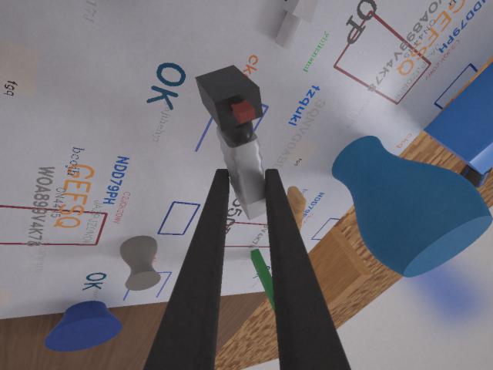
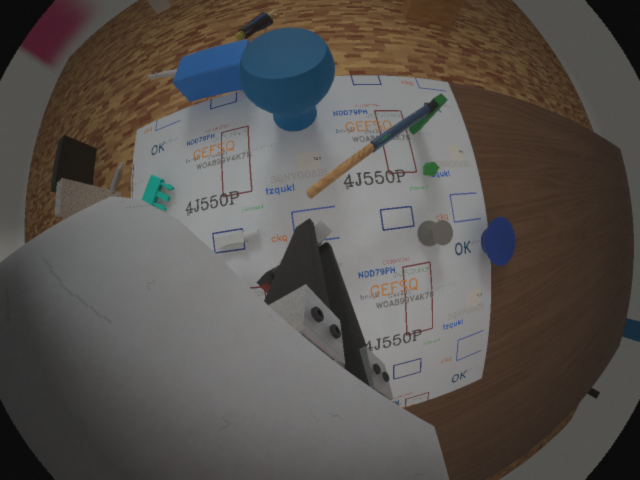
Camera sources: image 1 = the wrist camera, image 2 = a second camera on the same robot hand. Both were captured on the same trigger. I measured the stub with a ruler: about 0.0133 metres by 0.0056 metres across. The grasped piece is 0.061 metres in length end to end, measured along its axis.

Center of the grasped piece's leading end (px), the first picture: (251, 203)
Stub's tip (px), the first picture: (297, 193)
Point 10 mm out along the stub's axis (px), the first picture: (299, 179)
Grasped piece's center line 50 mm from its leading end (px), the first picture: (231, 111)
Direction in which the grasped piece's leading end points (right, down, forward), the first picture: [0.16, 0.71, 0.68]
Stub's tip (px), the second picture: (307, 195)
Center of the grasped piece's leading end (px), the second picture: (326, 225)
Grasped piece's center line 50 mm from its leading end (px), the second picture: (278, 276)
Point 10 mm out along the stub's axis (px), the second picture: (296, 204)
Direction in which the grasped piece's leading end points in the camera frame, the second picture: [0.69, -0.72, -0.07]
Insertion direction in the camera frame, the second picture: [0.78, -0.63, 0.00]
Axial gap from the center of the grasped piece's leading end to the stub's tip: 3.0 mm
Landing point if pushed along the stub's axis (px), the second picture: (330, 223)
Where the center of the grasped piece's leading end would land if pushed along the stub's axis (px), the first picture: (251, 207)
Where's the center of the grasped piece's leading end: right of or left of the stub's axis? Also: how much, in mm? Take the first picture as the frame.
Left, 21.9 mm
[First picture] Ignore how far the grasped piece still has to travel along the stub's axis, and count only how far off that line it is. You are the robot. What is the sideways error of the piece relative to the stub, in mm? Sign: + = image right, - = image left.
-21.9 mm
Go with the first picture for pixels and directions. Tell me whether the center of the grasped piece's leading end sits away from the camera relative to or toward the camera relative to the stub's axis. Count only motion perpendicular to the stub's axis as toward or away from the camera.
Toward
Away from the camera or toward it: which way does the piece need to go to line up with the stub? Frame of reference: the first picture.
away
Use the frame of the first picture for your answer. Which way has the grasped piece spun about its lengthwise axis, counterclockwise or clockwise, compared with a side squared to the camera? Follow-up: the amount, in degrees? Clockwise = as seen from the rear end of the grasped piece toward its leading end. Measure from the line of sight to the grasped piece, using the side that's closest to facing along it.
Counterclockwise, 14°
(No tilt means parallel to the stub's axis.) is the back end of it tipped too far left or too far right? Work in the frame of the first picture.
left
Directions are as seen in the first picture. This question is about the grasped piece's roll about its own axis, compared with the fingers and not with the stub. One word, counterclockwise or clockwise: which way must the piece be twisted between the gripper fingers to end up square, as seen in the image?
clockwise
